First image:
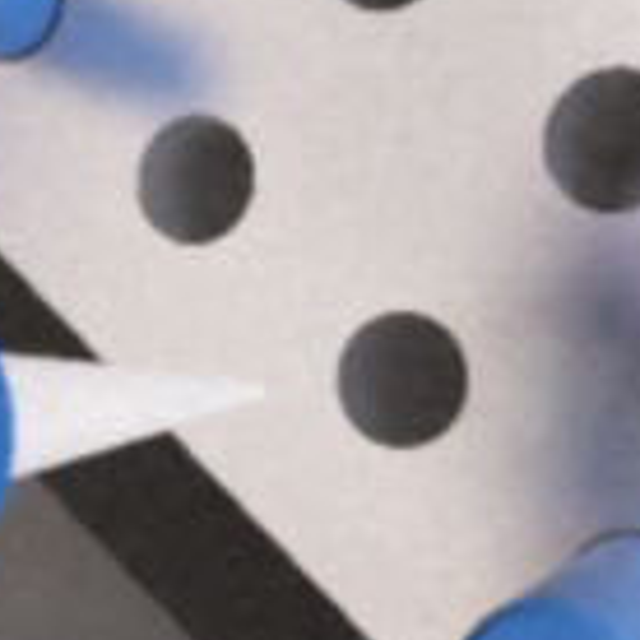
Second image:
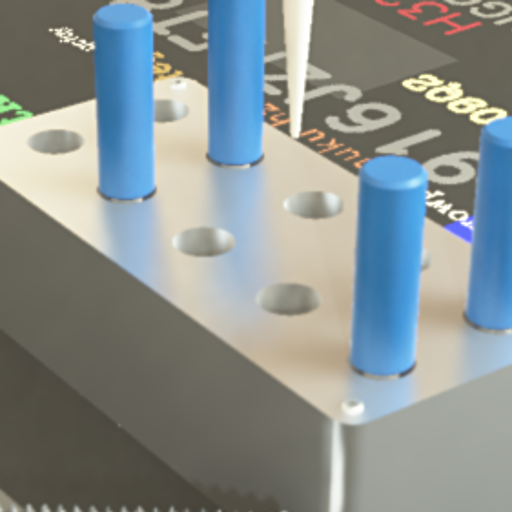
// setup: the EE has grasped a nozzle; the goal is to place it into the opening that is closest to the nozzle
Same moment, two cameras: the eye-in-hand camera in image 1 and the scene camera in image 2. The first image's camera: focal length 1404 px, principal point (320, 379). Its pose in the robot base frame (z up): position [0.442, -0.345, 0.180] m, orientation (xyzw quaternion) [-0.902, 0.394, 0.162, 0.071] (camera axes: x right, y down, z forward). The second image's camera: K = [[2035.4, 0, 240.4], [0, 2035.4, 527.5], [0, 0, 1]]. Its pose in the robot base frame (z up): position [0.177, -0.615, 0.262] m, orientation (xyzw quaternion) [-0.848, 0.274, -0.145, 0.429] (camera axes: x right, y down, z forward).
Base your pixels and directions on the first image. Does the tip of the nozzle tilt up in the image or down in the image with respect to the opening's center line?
up

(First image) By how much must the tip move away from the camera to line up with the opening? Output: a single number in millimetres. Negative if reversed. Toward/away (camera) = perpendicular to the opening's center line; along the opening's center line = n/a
0.4

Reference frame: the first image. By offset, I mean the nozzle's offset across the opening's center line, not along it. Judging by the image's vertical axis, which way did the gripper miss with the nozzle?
Down

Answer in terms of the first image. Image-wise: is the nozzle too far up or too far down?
Too far down

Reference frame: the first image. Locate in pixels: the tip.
(256, 389)

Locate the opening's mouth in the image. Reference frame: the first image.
(401, 380)

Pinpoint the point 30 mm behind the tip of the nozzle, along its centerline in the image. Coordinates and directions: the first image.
(43, 412)

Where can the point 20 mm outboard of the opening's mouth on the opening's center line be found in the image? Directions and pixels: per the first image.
(334, 379)

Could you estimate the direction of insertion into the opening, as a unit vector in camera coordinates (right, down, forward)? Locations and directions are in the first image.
[0.35, 0.00, 0.94]

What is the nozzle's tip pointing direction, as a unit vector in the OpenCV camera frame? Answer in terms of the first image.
[0.35, -0.03, 0.94]

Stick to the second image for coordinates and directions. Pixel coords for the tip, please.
(295, 136)

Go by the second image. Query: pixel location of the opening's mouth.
(288, 299)

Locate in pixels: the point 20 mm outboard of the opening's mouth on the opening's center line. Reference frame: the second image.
(291, 215)

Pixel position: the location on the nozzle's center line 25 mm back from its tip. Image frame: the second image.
(297, 20)

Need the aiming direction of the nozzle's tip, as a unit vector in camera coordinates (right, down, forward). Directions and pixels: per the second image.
[0.00, 0.79, 0.62]

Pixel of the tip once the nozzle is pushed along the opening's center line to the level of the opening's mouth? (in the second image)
(290, 301)

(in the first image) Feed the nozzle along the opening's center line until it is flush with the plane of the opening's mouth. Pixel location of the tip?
(405, 387)
